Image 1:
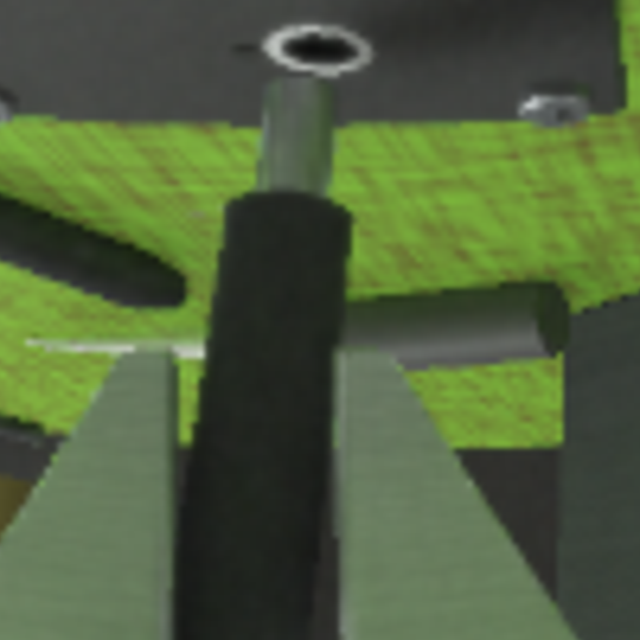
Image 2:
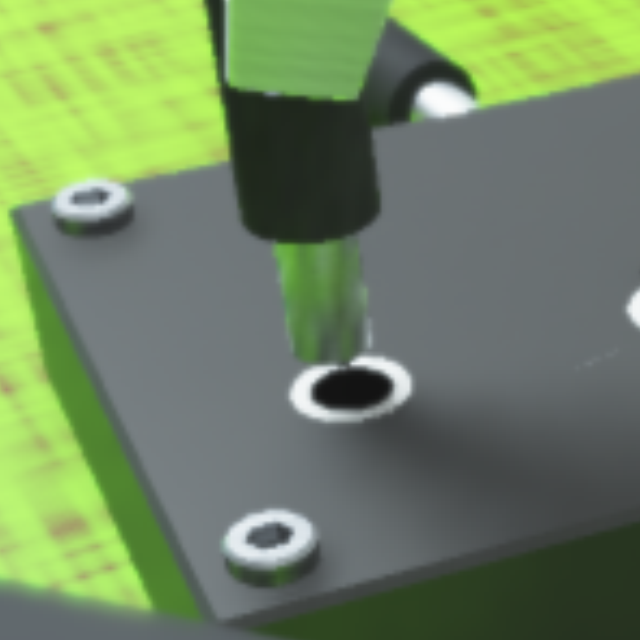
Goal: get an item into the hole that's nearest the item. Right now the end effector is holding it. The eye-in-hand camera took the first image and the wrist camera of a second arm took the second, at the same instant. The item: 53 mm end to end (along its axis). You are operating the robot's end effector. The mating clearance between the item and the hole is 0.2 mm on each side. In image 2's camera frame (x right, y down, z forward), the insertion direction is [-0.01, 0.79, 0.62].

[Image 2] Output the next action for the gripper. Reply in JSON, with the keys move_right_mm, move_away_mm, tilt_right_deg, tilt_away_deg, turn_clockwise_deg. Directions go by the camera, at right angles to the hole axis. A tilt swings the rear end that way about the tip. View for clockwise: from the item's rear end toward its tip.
{"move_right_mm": 0.9, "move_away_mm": -0.9, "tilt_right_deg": 0, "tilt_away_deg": 0, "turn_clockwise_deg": 0}
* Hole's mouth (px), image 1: (319, 49)
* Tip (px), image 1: (304, 81)
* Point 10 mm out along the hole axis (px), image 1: (307, 167)
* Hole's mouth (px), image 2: (351, 389)
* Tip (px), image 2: (332, 354)
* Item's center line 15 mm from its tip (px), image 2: (302, 155)
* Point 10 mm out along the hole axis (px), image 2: (332, 261)
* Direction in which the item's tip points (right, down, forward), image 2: [-0.01, 0.79, 0.61]
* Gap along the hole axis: 2.4 mm
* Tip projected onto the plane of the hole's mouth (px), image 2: (337, 384)
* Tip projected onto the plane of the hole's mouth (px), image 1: (307, 53)
